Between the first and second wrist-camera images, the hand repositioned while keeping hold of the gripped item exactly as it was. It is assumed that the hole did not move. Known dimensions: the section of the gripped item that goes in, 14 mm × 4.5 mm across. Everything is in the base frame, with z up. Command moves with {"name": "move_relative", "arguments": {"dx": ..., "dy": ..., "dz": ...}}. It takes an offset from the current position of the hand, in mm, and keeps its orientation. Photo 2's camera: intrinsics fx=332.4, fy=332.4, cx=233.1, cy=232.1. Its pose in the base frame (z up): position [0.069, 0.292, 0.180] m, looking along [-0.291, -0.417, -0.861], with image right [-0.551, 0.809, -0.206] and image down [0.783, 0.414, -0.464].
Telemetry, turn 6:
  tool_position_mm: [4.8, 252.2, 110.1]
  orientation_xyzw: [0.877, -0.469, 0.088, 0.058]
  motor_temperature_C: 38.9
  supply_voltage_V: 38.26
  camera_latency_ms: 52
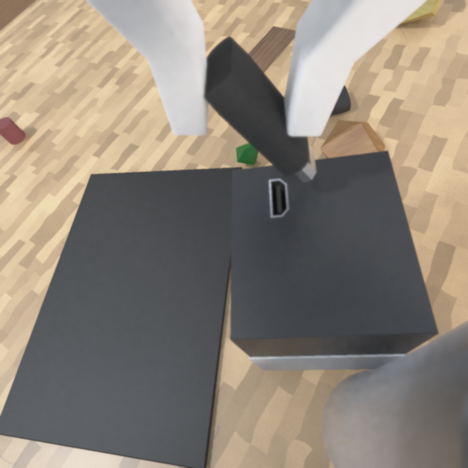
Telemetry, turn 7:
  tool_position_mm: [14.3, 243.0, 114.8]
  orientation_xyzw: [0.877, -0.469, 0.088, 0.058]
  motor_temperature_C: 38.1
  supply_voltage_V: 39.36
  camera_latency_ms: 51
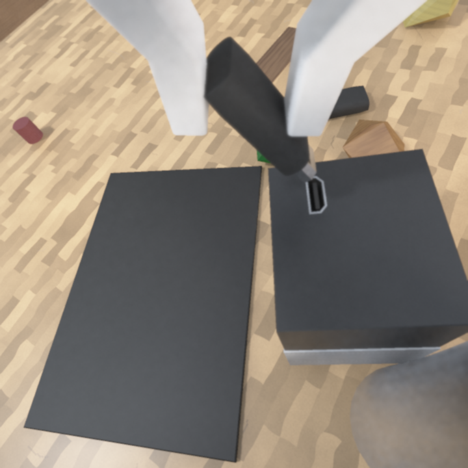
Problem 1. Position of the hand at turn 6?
[4.8, 252.2, 110.1]
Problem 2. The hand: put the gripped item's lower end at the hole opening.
{"name": "move_relative", "arguments": {"dx": 2.0, "dy": 3.7, "dz": -12.5}}
